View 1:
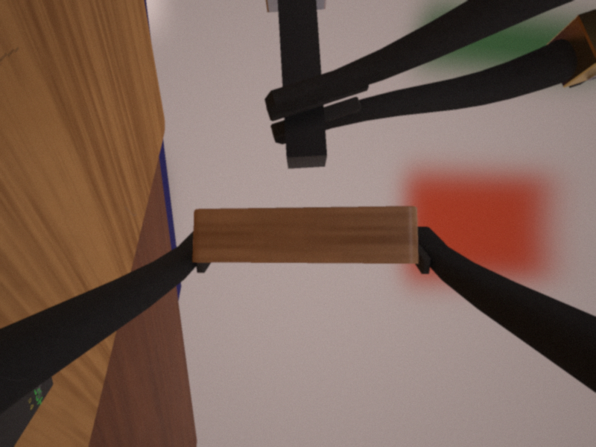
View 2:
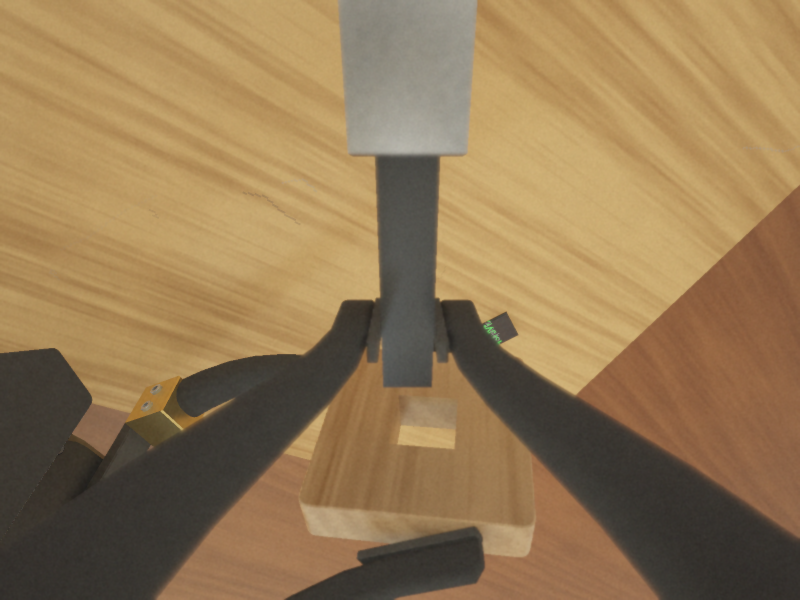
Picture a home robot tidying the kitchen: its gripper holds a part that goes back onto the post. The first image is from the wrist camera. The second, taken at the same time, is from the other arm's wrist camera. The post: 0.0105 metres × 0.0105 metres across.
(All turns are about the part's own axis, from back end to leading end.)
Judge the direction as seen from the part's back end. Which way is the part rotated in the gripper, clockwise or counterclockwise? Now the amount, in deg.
counterclockwise, 6.3°
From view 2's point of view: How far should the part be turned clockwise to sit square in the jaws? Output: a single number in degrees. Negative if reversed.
-6.3
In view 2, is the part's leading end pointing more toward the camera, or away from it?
toward
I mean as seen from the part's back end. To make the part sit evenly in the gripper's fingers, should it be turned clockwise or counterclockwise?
clockwise
